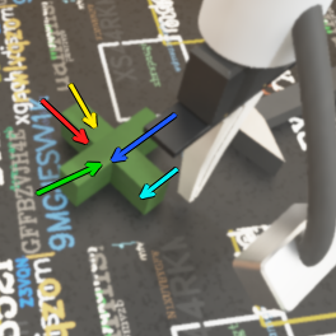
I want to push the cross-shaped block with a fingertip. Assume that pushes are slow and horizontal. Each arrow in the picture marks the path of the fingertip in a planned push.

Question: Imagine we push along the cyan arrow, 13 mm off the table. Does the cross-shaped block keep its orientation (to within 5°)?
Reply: No.

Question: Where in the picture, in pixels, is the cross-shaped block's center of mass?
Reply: (111, 155)

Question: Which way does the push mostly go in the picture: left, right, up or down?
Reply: left

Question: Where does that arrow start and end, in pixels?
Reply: From (176, 169) to (142, 196)
